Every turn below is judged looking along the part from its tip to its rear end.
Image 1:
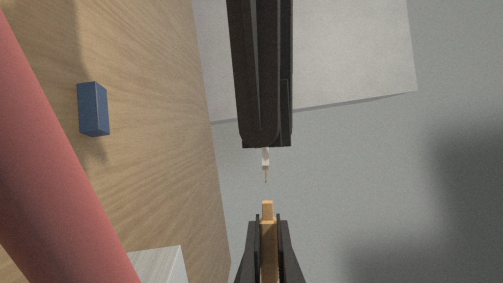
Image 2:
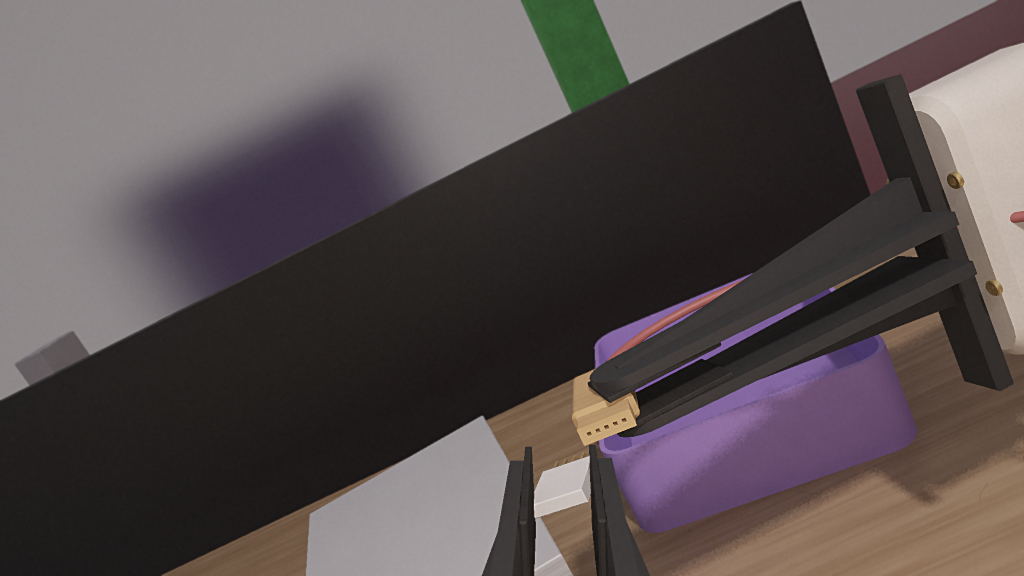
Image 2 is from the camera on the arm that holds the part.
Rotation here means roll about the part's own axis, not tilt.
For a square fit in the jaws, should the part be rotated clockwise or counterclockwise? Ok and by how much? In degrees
counterclockwise, 23°

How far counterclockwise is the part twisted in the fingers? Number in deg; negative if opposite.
-23
